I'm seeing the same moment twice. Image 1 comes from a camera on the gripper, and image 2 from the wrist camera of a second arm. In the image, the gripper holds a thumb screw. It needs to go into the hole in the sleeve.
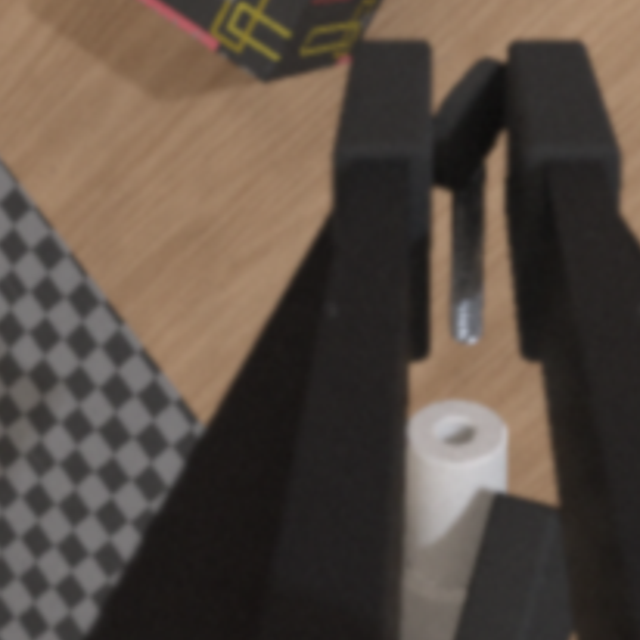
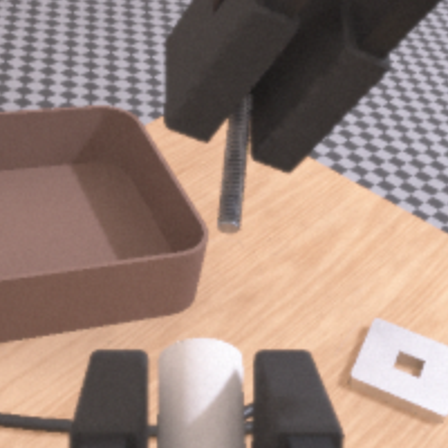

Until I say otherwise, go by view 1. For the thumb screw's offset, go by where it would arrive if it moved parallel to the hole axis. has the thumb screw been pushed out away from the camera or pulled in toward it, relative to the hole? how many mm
pulled in toward the camera, 8.2 mm

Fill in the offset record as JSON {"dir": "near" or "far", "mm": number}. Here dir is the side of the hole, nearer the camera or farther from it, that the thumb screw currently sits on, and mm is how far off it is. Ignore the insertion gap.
{"dir": "near", "mm": 8.2}

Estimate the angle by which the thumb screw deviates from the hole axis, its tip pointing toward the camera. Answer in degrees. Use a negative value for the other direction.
-13

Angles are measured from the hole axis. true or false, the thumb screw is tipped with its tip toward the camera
false
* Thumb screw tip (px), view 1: (466,332)
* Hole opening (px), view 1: (456,430)
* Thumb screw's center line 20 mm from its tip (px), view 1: (468,198)
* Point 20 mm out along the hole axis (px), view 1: (457,291)
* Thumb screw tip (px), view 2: (228,228)
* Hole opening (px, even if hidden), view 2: (200,358)
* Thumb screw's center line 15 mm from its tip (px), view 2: (236,147)
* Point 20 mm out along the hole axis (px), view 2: (198,252)
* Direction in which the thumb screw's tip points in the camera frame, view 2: [-0.11, 0.93, -0.34]
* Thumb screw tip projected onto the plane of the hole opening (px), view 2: (232,335)
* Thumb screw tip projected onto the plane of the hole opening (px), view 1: (464,474)

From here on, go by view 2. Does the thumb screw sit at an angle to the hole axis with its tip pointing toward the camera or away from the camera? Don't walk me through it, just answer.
Away

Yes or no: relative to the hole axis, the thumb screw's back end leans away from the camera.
No

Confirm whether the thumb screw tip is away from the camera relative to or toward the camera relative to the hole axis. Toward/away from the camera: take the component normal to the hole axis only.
Toward

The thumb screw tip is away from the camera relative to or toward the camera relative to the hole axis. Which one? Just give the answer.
Toward
